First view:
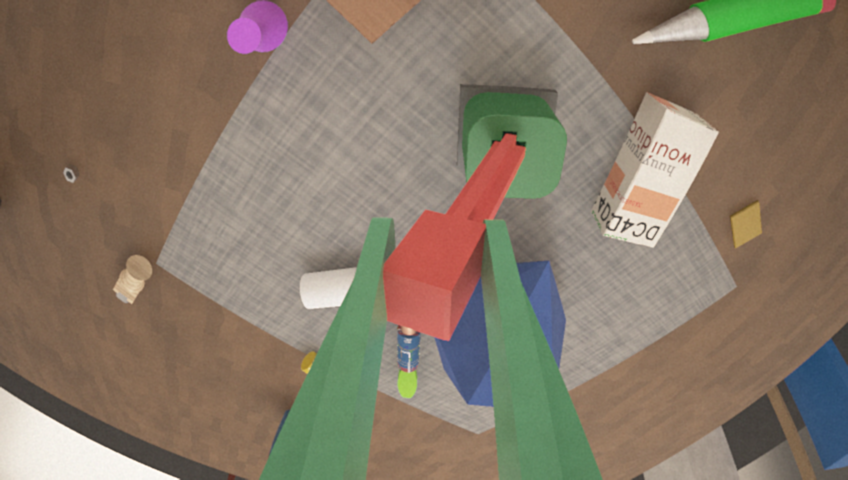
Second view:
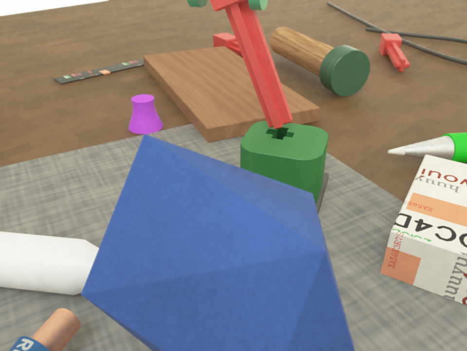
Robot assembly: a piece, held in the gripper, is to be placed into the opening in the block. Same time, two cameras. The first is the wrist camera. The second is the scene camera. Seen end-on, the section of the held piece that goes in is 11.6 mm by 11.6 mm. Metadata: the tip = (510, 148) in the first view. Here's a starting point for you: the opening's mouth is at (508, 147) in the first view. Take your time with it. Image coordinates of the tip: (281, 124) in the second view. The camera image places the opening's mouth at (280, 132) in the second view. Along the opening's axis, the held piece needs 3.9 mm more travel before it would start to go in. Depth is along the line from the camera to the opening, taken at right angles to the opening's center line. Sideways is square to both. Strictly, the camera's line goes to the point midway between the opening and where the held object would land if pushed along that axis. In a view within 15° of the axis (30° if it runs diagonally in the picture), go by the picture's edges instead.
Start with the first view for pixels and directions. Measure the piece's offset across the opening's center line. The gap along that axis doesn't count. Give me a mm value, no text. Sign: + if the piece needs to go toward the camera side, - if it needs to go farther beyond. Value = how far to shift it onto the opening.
-1.5
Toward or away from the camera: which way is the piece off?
Toward the camera
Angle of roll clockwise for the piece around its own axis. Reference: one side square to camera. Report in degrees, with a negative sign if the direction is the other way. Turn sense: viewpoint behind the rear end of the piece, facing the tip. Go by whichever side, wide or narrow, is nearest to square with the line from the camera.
-22
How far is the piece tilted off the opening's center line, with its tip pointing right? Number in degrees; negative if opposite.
21
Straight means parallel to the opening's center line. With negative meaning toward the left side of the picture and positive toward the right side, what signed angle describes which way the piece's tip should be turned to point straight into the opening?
-21°
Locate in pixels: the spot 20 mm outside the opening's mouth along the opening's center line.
(516, 172)
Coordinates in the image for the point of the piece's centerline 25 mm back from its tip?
(491, 179)
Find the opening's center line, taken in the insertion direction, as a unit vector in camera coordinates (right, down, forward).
[0.02, -0.62, 0.79]
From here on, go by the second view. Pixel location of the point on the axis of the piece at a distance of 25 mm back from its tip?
(263, 75)
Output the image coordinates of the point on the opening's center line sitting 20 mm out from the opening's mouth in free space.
(282, 93)
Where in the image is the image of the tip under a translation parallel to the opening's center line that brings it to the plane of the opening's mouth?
(280, 131)
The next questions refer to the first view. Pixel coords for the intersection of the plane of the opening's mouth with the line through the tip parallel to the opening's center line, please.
(508, 143)
